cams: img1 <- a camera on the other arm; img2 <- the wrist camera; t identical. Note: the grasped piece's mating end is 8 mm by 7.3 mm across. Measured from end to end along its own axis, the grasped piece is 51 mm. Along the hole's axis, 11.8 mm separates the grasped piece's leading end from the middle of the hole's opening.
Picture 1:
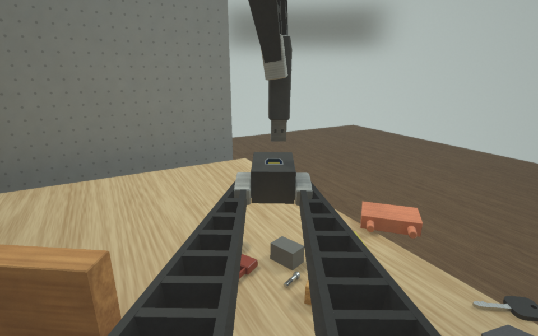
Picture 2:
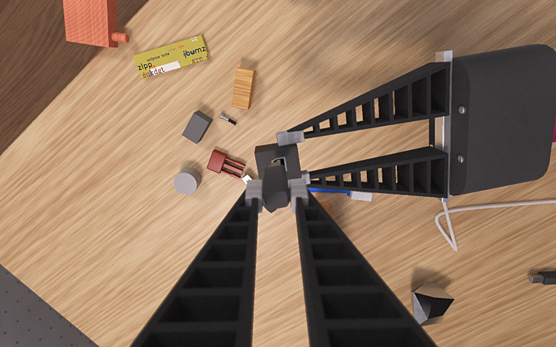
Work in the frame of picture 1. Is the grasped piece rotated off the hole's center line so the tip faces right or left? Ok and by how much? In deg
0°
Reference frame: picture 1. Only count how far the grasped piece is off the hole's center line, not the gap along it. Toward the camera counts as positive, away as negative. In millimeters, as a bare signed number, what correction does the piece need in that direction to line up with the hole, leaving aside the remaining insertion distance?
2
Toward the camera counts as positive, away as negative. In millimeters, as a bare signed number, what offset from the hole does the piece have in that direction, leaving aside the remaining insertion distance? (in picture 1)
-2
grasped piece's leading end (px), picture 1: [278, 139]
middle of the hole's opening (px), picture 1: [273, 161]
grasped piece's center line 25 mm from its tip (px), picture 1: [279, 92]
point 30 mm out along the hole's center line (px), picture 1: [274, 106]
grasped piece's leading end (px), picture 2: [275, 168]
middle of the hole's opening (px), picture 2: [279, 164]
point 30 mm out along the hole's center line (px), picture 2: [280, 180]
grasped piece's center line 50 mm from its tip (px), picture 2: [276, 199]
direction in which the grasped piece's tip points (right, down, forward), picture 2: [-0.02, -0.32, 0.95]
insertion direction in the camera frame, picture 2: [-0.02, -0.32, 0.95]
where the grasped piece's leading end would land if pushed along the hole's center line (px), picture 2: [275, 162]
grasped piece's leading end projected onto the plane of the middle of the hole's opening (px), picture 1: [277, 159]
